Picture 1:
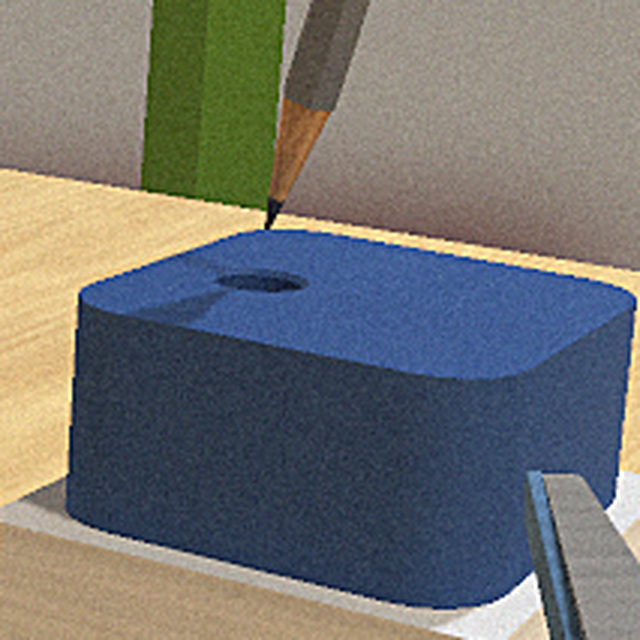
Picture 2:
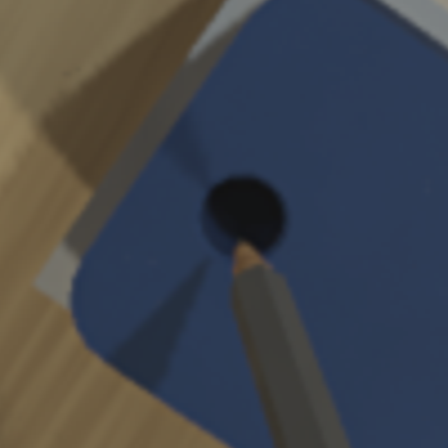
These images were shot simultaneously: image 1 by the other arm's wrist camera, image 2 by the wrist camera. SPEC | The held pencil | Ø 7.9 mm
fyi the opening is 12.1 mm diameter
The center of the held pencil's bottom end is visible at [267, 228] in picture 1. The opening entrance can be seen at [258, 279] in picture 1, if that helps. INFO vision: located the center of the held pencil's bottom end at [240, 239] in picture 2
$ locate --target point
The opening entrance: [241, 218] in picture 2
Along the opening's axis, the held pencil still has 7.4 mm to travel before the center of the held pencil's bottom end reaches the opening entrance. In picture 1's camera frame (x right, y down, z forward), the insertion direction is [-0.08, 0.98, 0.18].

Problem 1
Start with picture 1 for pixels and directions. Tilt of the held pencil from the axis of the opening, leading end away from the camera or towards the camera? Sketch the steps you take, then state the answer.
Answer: If it were straight, the held pencil would be seen about 78° from end-on
It's seen about 71° from end-on
Its back end leans 78 - 71 = 7° towards the camera, so its leading end points away from the camera
Answer: away
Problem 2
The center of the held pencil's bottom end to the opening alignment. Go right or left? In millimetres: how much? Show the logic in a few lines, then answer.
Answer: Leading end at [267, 228], opening at [258, 279]
Gap along the axis ≈ 7.4 mm
Pushed straight in, it lands at [262, 282]
Its miss has a component of 4.7 px right
Scale that way ≈ 7.44 px/mm
Offset = 4.7 / 7.44 = 0.6 mm
Answer: 0.6 mm left
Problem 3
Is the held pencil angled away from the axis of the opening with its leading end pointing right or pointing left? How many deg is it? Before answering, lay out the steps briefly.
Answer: Leading end at [267, 228]
20 mm back along its center line: [311, 90]
If it were straight, that would be at [278, 80]
The difference has a component of 33.6 px right
At about 7.61 px/mm, that's 33.6 / 7.61 = 4.4 mm
Its back end leans asin(4.4 / 20) = 13° that way, so its leading end points left
Answer: 13 deg left
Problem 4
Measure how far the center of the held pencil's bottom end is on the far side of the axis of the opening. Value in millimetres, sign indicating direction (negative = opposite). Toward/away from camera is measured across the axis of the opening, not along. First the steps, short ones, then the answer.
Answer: Leading end at [267, 228], opening at [258, 279]
Gap along the axis ≈ 7.4 mm
Pushed straight in, it lands at [262, 282]
Its miss has a component of 2.6 px towards the camera
Scale that way ≈ 1.71 px/mm
Offset = 2.6 / 1.71 = 1.5 mm
Answer: -1.5
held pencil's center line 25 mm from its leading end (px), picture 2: [263, 309]
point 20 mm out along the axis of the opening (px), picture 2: [229, 246]
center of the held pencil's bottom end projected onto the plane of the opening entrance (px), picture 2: [244, 229]
